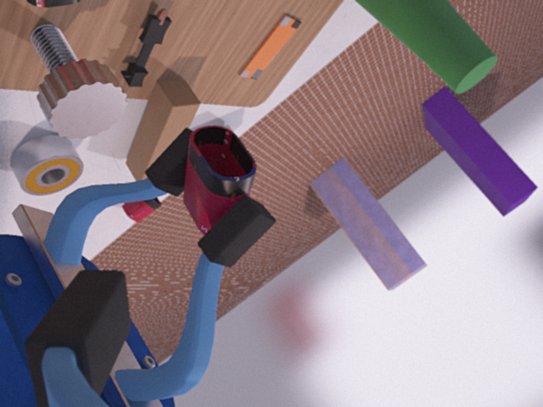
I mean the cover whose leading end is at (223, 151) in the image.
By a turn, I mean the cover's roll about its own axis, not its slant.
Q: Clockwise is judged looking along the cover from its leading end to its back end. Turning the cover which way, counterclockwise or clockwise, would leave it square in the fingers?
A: Counterclockwise
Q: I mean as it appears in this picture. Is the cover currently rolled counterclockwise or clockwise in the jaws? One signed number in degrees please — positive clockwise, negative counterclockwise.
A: +7
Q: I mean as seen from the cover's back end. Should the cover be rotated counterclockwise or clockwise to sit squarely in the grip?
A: Clockwise
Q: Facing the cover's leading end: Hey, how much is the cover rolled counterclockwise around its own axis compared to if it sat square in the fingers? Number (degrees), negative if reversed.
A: -7
